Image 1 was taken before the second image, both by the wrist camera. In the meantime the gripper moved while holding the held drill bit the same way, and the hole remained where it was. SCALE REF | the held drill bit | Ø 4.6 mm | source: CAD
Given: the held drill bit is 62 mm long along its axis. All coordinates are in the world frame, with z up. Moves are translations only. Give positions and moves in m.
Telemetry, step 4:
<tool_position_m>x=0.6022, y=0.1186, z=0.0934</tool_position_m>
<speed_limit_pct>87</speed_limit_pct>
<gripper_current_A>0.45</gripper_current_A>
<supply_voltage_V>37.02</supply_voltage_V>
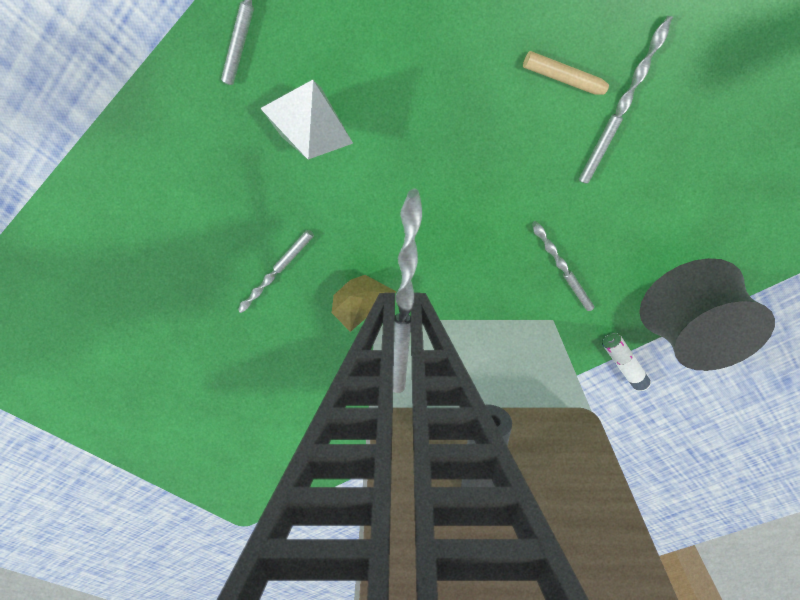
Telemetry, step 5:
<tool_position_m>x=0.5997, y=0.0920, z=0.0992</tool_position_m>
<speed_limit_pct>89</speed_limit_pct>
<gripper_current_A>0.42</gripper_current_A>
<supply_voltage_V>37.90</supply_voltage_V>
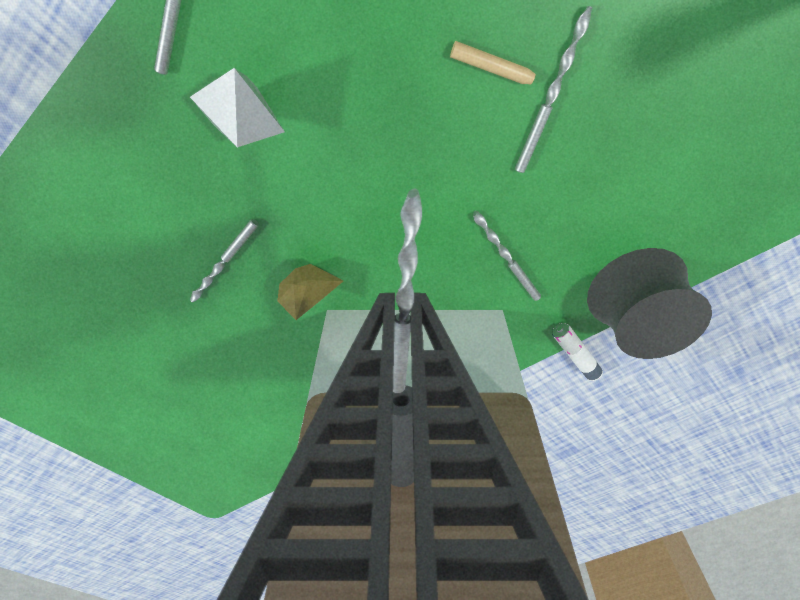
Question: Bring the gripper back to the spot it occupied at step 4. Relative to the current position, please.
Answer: x=0.0025, y=0.0266, z=-0.0058
